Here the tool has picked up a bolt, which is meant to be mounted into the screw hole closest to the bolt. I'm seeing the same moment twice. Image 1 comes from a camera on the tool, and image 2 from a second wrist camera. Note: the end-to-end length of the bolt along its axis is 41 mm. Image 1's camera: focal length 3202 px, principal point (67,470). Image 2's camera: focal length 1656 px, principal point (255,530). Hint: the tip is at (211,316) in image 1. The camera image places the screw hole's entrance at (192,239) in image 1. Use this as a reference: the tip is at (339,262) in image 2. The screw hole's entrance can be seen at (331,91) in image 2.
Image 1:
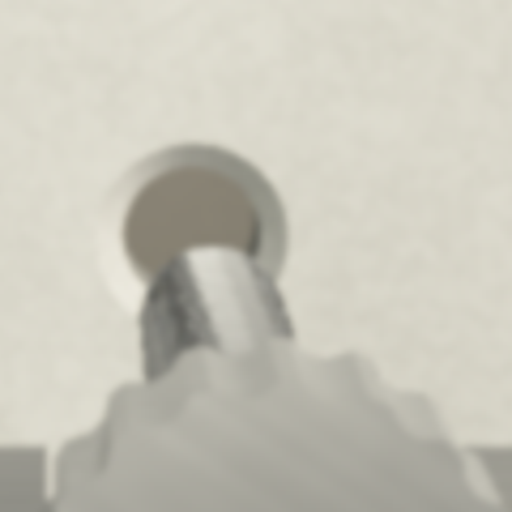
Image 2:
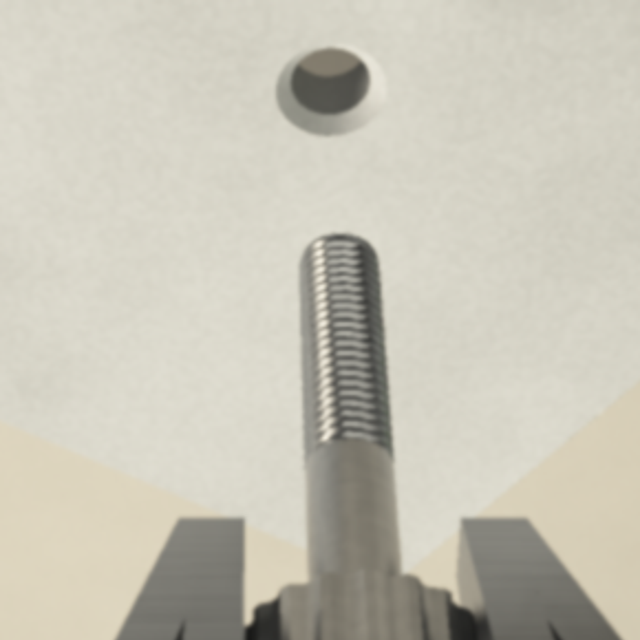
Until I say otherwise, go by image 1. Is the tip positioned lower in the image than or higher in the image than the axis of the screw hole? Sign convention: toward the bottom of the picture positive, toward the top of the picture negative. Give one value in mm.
+0.1
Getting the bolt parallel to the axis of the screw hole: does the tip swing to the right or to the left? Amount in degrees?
0°
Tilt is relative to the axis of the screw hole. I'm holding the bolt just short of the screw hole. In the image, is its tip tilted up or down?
Up
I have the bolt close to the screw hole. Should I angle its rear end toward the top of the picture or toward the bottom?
Top
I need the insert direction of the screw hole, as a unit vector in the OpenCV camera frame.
[0.00, -0.22, 0.98]
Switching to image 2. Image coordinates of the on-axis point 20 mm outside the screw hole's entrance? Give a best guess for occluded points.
(338,257)
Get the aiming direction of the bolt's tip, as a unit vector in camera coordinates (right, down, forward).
[0.00, -0.75, 0.66]
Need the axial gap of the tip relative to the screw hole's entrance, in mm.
20.6 mm
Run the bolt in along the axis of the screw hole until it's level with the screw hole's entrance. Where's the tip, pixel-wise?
(331,90)
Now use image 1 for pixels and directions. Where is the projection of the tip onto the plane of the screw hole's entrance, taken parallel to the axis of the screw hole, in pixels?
(192,240)
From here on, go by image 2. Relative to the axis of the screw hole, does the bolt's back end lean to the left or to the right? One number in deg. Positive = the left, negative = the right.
0
